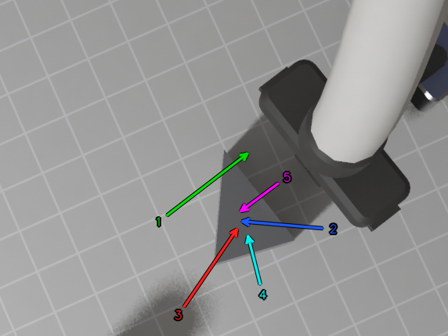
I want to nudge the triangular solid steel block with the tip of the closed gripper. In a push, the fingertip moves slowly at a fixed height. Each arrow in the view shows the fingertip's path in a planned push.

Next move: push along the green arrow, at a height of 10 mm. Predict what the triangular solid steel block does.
It slides, and turns clockwise by about 35° (seen from above).
